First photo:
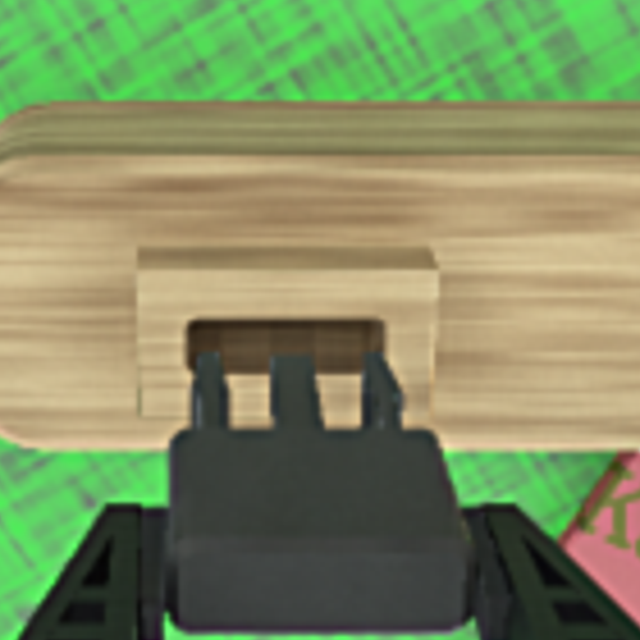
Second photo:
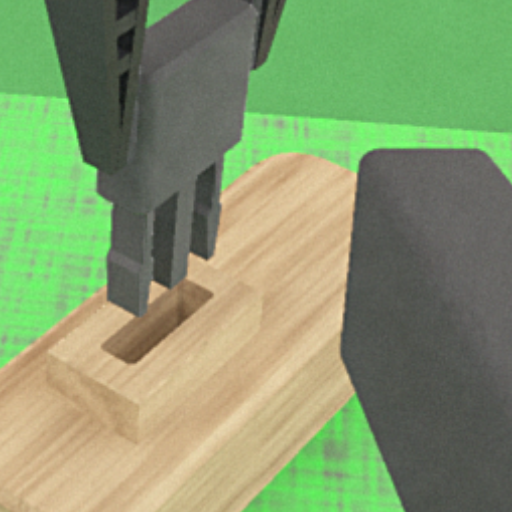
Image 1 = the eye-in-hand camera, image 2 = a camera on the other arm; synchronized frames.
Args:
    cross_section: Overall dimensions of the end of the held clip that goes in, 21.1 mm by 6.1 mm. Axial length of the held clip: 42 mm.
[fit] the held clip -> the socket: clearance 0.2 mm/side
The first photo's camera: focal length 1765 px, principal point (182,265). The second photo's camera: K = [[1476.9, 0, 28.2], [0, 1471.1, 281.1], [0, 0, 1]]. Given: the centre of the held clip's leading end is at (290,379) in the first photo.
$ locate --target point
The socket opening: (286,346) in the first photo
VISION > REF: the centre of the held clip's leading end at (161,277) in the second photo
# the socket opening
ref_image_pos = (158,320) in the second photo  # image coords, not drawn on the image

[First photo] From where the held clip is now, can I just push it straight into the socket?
Yes. It's lined up and straight, so slide it straight in.
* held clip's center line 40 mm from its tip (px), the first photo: (318,577)
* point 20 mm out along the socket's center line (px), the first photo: (297,426)
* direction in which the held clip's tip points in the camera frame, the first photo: [0.00, -0.34, 0.94]
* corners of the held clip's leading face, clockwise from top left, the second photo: (105,300), (182,238), (215,254), (139,318)
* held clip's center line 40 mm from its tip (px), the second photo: (179,45)
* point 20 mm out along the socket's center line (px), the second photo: (166,217)
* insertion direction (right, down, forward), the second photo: [0.00, 0.76, 0.65]
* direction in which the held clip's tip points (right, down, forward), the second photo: [0.00, 0.76, 0.65]
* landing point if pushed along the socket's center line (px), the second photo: (158,320)
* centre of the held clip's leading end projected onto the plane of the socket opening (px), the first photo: (286,346)
